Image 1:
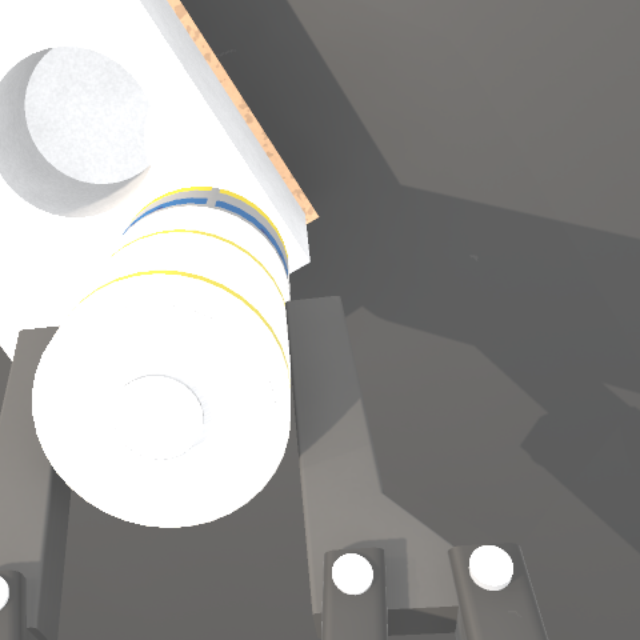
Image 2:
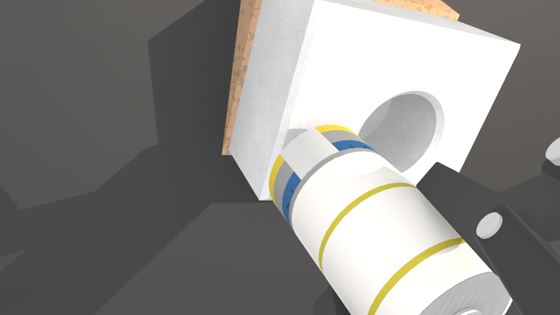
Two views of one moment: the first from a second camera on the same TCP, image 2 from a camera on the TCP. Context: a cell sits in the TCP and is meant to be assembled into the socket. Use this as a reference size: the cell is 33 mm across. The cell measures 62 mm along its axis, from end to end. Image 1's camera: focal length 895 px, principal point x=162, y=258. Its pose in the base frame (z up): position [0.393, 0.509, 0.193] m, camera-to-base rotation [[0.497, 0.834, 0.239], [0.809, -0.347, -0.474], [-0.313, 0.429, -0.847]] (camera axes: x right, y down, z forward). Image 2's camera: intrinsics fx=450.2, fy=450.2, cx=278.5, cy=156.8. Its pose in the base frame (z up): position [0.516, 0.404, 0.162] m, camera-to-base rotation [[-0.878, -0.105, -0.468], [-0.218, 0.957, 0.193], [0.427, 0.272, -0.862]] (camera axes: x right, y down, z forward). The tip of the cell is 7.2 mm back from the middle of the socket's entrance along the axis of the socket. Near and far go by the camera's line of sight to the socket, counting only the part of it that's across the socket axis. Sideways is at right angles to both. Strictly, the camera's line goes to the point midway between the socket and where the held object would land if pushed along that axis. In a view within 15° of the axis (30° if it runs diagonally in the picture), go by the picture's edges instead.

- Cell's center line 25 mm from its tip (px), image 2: x=361, y=220
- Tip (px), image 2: x=317, y=171
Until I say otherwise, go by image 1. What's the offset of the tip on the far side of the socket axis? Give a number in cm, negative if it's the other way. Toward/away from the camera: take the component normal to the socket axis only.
0.76
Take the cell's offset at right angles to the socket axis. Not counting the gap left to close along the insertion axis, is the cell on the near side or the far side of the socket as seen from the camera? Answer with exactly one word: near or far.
far
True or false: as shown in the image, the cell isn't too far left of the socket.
True
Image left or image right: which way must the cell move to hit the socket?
Image left
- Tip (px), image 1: x=202, y=270
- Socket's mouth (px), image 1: x=68, y=136
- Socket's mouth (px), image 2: x=399, y=141
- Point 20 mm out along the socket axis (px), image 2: x=437, y=170
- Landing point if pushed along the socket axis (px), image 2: x=307, y=160
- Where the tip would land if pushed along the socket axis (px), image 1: x=205, y=258
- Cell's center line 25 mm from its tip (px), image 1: x=188, y=316
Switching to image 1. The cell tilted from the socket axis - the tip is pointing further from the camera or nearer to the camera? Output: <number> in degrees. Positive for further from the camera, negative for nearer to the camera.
1
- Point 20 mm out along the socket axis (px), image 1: x=42, y=158
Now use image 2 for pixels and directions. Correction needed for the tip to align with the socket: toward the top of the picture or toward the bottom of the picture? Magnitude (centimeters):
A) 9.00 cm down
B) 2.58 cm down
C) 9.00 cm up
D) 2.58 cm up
D
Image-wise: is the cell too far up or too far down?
Too far down
